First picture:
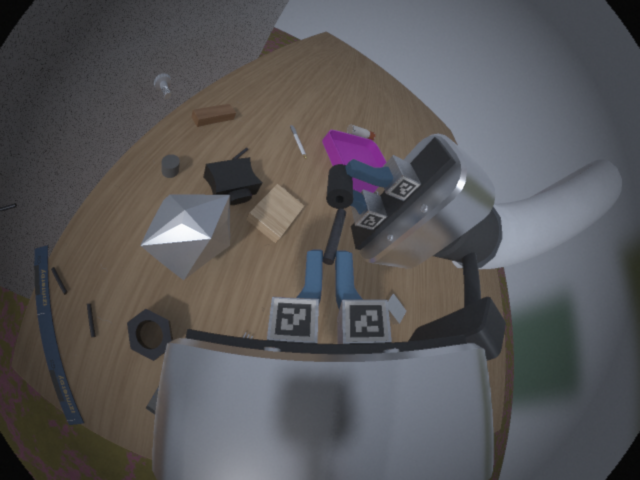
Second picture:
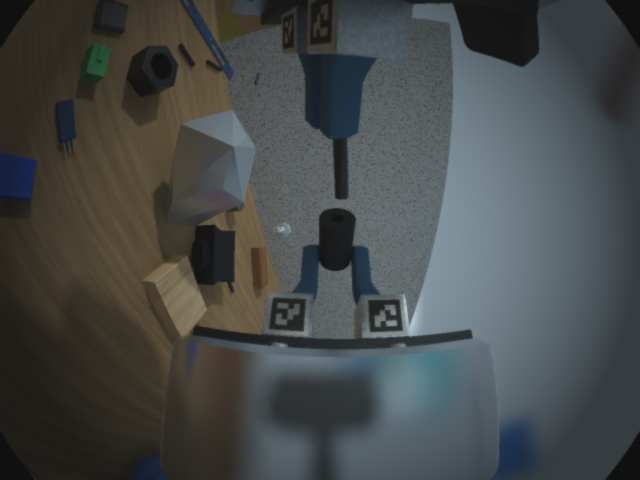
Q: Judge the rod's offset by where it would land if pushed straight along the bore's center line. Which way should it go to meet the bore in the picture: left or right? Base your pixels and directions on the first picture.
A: Left

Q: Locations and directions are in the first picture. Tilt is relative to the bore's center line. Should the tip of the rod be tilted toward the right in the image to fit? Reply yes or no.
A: no

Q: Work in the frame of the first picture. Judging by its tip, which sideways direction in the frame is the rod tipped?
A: Right
